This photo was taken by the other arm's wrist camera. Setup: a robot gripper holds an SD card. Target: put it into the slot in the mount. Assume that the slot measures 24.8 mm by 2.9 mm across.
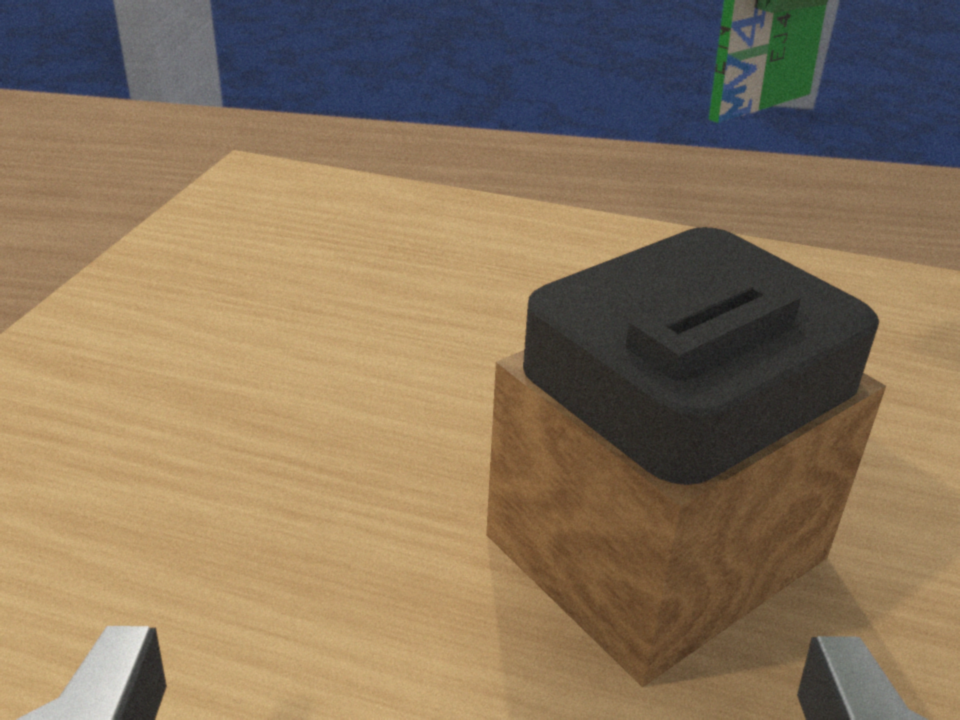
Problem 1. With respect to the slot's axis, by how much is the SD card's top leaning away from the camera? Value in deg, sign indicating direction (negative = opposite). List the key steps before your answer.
If it were straight, the SD card would be seen about 70° from end-on
It's seen about 72° from end-on
Its top leans 72 - 70 = 2° away from the camera, so its lower end points towards the camera
So: 2

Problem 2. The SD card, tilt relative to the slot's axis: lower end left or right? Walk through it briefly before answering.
Lower end at (760, 107)
10 mm back along its center line: (770, 48)
If it were straight, that would be at (773, 48)
The difference has a component of 2.9 px left
At about 6.24 px/mm, that's 2.9 / 6.24 = 0.5 mm
Its top leans asin(0.5 / 10) = 3° that way, so its lower end points right
So: Right

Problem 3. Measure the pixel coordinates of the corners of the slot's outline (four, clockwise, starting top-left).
(667, 326), (753, 287), (764, 293), (678, 333)

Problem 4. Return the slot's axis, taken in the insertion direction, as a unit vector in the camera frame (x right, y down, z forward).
[-0.03, 0.81, 0.58]

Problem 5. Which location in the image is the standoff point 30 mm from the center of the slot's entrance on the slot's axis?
(746, 167)

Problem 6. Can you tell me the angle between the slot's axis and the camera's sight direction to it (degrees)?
59

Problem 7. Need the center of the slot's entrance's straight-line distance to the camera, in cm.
19.8 cm

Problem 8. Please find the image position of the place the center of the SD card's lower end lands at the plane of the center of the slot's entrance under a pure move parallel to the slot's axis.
(718, 309)
